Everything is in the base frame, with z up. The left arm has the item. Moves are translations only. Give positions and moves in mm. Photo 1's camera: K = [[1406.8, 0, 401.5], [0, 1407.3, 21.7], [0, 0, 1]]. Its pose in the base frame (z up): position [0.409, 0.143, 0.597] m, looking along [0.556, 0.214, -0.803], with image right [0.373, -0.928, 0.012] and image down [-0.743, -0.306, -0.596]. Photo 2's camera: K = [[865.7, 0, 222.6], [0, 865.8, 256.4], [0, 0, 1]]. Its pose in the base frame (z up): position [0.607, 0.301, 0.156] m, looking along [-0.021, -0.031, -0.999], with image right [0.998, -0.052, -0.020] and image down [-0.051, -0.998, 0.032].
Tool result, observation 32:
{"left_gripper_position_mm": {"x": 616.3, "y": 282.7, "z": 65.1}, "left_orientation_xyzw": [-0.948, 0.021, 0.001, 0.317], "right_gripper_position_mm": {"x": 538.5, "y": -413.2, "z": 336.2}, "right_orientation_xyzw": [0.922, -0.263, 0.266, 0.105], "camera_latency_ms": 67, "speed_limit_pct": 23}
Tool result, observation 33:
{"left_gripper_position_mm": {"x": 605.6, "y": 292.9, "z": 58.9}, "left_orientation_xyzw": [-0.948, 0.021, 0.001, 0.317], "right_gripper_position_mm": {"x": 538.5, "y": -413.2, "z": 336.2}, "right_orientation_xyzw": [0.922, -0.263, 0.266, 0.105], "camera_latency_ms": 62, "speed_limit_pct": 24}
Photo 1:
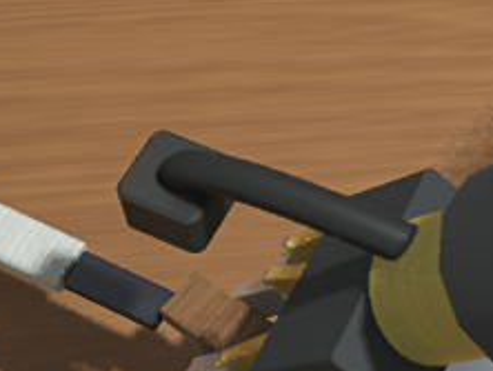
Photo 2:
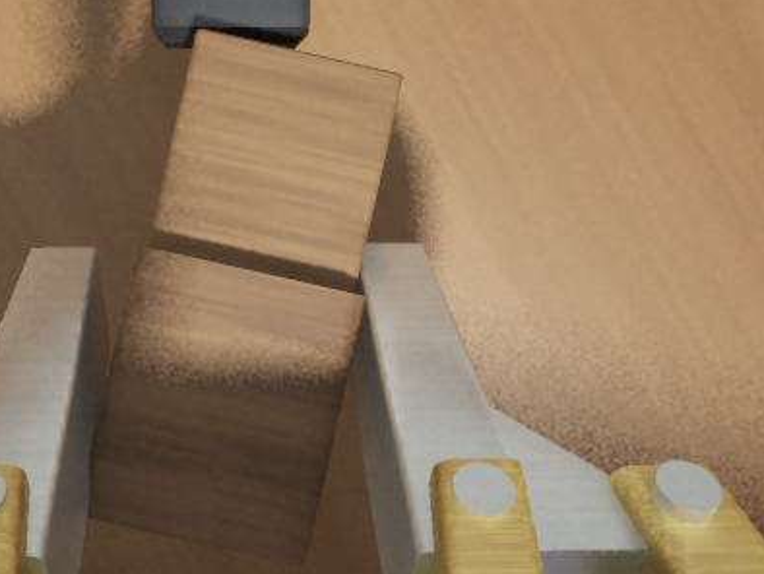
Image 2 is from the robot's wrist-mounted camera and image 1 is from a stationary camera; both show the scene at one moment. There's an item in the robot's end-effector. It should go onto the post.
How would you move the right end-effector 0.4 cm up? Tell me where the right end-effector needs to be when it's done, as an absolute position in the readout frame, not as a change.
{"x": 538.5, "y": -413.2, "z": 340.2}
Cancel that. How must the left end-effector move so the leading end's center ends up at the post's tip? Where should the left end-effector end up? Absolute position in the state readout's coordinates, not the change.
{"x": 598.5, "y": 295.9, "z": 54.6}
